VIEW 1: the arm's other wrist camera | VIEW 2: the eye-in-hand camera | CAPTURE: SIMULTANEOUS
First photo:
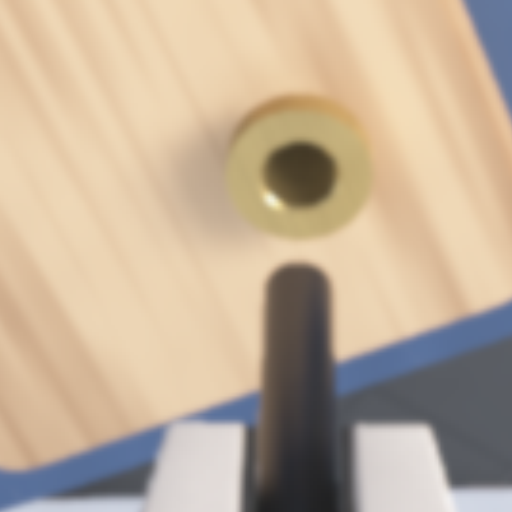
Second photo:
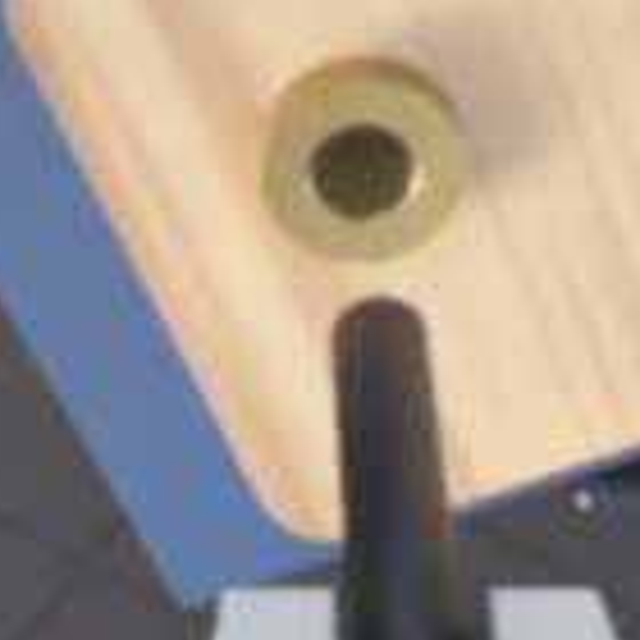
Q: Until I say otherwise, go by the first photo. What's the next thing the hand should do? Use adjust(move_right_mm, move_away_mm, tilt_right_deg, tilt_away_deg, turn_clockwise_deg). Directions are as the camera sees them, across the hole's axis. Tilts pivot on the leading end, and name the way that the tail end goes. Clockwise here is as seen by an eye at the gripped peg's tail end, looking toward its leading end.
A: adjust(0.0, -0.4, 0, 0, 0)
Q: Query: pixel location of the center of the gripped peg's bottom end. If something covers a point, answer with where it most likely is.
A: (298, 286)
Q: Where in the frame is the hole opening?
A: (299, 176)
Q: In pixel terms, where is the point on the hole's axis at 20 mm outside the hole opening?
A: (298, 256)
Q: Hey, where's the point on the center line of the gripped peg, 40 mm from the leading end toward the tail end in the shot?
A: (297, 500)
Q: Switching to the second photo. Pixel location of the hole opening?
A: (362, 174)
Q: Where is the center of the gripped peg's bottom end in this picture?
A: (378, 331)
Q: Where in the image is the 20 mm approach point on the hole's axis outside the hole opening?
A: (374, 295)
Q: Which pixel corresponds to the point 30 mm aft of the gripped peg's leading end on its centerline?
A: (400, 564)
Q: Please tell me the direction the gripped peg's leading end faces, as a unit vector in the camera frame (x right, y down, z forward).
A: [0.00, -0.65, 0.76]
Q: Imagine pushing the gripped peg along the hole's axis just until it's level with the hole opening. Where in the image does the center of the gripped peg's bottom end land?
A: (363, 170)
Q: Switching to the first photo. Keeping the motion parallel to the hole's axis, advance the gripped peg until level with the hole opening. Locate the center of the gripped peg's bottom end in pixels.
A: (299, 179)
